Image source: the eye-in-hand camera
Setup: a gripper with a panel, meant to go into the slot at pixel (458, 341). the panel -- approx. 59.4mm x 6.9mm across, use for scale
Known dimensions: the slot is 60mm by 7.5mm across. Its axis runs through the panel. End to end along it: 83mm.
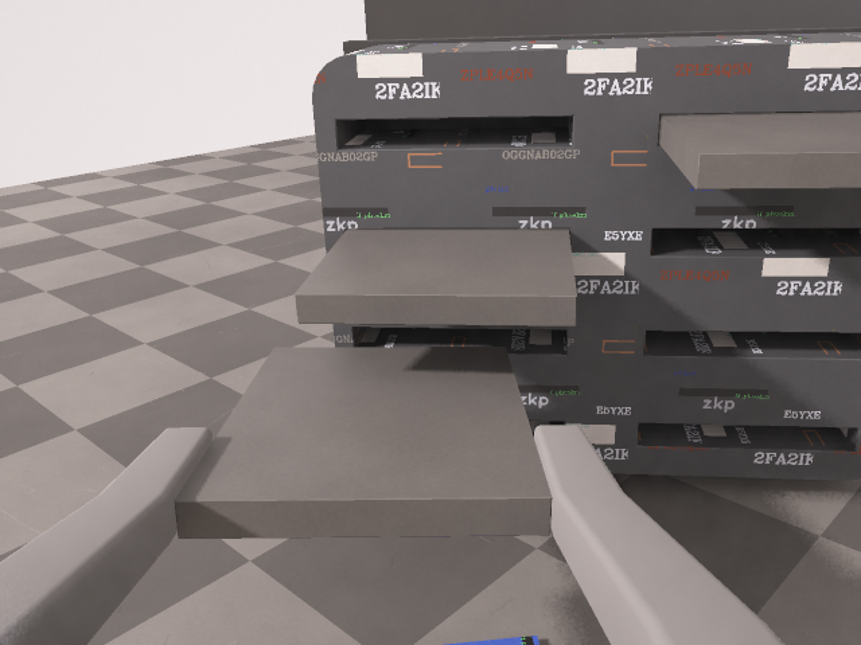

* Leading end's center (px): (390, 359)
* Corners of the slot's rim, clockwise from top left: (352, 327), (567, 330), (566, 355), (354, 351)
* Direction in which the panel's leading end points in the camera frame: [-0.02, -0.27, 0.96]
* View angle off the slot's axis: 24.1°
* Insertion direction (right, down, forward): [0.10, -0.39, 0.92]
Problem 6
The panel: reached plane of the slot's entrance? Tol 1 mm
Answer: No
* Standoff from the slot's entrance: 20.3 mm
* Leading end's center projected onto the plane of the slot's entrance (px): (402, 329)
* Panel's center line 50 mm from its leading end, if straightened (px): (348, 463)
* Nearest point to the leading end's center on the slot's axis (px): (451, 372)
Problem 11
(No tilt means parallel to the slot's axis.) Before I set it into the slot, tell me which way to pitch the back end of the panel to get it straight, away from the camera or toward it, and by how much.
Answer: Away from the camera by 8.9°
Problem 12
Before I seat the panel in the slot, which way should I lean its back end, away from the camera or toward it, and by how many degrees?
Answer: Away from the camera, by 8.9 degrees.
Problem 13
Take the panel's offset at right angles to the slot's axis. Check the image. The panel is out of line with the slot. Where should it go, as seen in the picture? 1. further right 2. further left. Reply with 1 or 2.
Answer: 1
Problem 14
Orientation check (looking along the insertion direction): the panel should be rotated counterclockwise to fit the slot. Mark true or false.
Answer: True
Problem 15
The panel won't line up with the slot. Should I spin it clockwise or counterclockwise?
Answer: Spin it 1.5° counterclockwise.
